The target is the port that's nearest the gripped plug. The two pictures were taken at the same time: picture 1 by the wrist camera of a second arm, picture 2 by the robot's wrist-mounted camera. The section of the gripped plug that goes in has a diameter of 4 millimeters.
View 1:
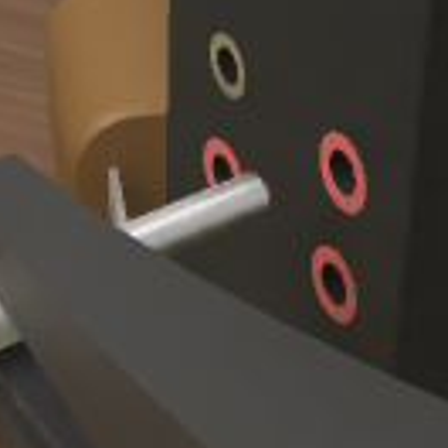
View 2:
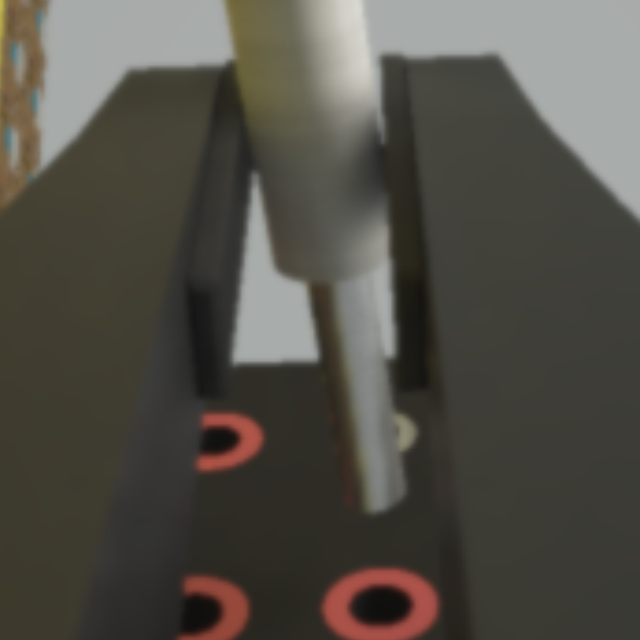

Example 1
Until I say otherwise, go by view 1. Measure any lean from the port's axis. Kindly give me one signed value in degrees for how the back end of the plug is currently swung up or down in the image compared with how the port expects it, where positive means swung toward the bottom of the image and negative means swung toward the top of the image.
+4°

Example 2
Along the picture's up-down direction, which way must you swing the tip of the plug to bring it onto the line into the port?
Downward

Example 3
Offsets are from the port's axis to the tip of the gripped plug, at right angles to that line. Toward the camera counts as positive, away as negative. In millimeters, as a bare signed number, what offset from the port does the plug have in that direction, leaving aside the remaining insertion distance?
-0.8

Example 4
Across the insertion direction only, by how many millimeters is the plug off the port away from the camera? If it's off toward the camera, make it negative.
+0.8 mm

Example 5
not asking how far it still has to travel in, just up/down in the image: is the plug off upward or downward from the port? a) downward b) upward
b

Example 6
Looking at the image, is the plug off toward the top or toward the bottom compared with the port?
It's off toward the top of the image.
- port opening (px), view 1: [342, 172]
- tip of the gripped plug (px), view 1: [263, 190]
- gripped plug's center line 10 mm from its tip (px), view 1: [164, 232]
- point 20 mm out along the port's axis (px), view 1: [146, 236]
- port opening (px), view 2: [380, 606]
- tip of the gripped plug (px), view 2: [375, 500]
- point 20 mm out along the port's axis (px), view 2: [369, 341]
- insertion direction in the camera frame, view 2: [0.03, 0.90, 0.44]
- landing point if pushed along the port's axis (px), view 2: [379, 595]
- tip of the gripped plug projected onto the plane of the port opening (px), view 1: [336, 167]

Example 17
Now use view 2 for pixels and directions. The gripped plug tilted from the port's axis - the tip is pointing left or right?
right

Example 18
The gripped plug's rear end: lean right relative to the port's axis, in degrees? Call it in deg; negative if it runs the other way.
-6
